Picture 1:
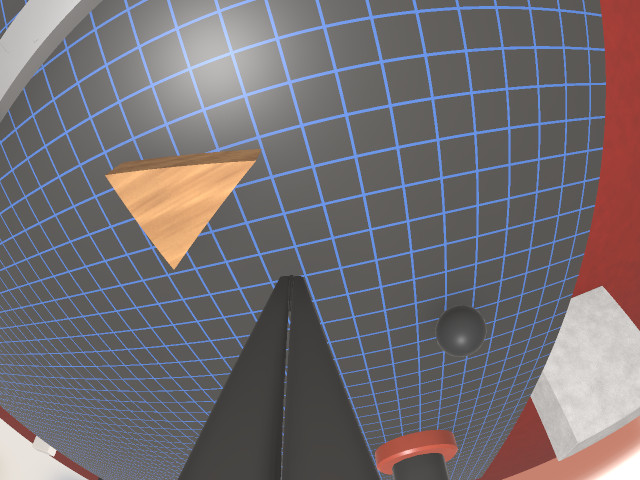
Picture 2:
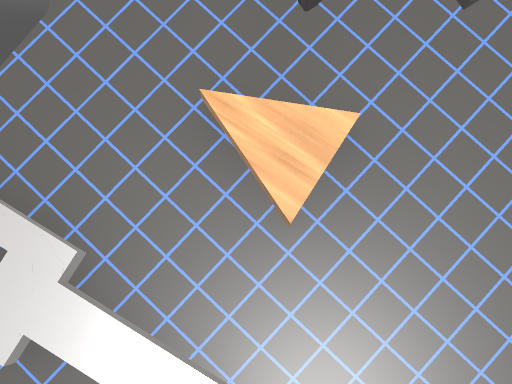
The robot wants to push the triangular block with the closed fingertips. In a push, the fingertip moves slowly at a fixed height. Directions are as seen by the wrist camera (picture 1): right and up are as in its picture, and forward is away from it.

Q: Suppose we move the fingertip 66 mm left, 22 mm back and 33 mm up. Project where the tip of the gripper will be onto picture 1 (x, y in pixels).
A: (139, 208)

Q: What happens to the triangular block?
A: It slides, and turns clockwise by about 55° (seen from above).
